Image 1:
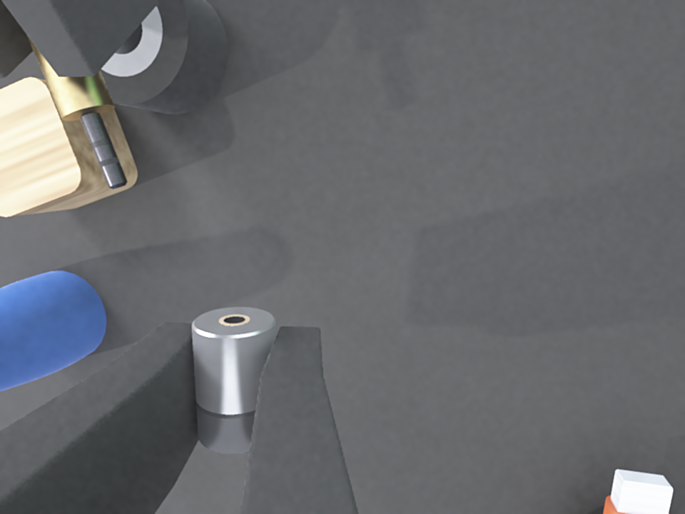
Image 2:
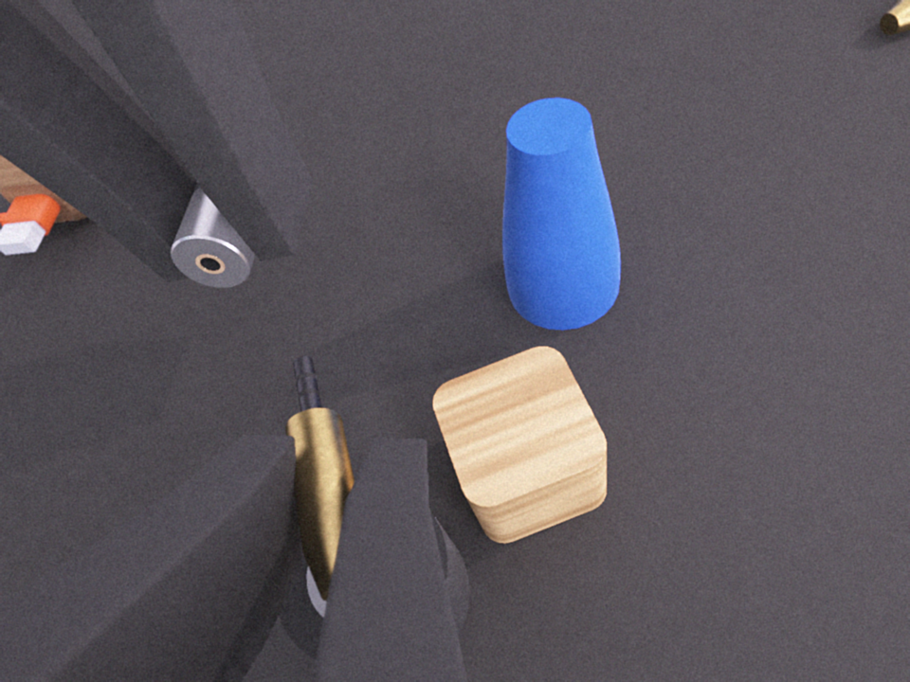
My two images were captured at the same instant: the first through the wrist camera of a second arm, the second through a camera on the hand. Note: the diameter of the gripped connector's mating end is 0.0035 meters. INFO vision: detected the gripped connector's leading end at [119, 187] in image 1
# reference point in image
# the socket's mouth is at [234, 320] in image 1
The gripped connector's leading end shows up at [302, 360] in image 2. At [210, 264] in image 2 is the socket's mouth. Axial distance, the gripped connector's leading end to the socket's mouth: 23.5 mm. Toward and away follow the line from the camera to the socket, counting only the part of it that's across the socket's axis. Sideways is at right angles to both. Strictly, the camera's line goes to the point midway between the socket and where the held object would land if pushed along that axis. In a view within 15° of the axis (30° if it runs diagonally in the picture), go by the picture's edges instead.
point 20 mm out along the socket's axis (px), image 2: [182, 345]
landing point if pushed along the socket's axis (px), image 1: [129, 305]
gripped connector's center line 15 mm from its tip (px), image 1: [86, 107]
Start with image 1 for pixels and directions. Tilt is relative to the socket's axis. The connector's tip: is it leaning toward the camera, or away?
toward
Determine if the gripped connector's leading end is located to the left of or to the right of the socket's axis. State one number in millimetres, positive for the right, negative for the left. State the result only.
-18.9
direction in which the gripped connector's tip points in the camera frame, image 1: [0.30, 0.93, 0.20]
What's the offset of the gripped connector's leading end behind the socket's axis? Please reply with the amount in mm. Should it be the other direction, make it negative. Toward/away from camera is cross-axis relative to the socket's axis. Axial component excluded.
13.3
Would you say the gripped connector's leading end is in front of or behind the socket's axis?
behind
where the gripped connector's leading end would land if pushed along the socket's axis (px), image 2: [323, 261]
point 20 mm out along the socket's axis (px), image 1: [230, 213]
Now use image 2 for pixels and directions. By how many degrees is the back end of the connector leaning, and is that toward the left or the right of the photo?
15°, toward the right.
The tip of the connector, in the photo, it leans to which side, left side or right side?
left
